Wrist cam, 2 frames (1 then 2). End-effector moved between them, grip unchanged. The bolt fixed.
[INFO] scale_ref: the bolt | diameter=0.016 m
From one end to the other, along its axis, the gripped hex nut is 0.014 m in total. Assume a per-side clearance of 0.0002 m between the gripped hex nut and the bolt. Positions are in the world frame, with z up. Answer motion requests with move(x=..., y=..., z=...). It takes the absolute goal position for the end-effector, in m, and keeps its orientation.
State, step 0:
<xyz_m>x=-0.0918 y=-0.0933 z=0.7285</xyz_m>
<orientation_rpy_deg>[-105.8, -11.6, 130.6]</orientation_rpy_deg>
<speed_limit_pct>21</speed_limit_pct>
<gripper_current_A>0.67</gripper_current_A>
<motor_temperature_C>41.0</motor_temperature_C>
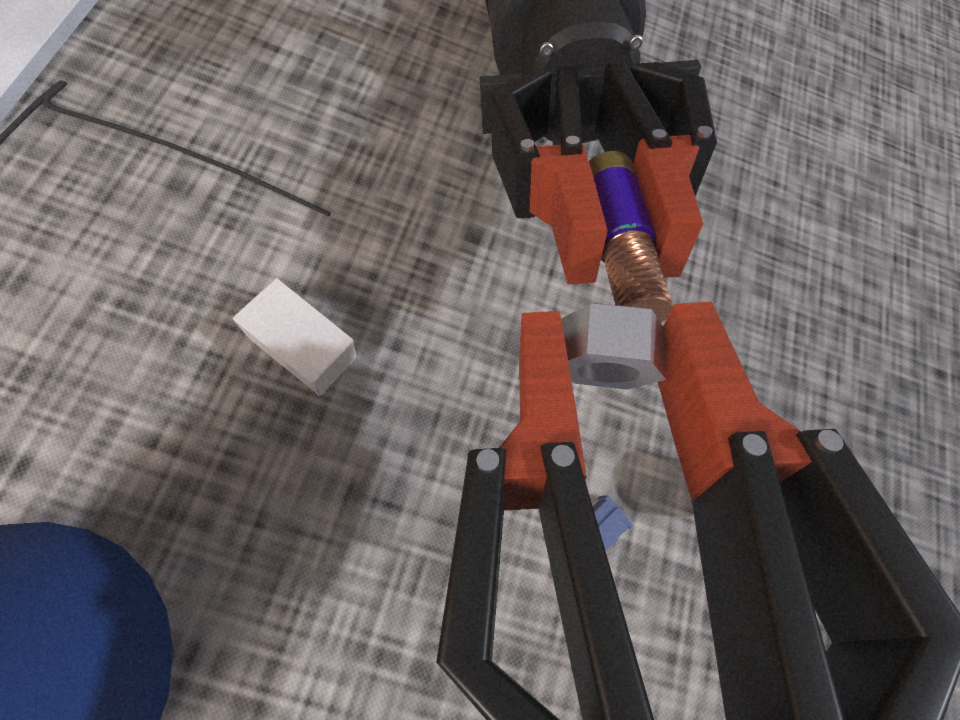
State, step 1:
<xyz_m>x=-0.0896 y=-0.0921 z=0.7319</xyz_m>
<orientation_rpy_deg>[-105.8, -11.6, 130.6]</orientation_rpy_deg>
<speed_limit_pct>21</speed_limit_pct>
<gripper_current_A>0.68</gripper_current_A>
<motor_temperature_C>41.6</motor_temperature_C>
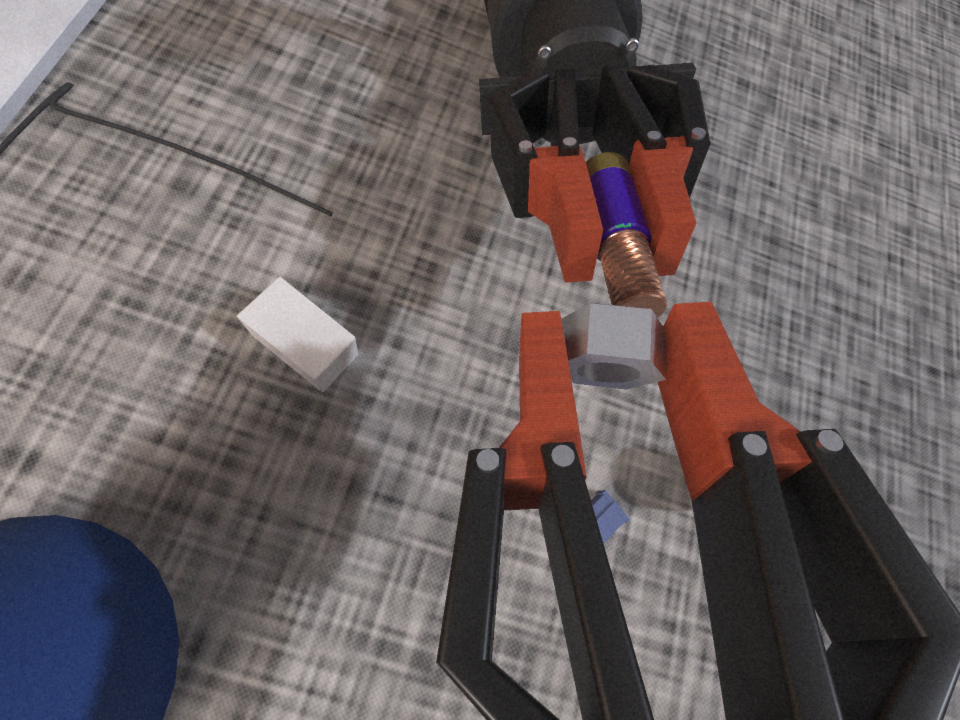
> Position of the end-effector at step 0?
x=-0.0918 y=-0.0933 z=0.7285
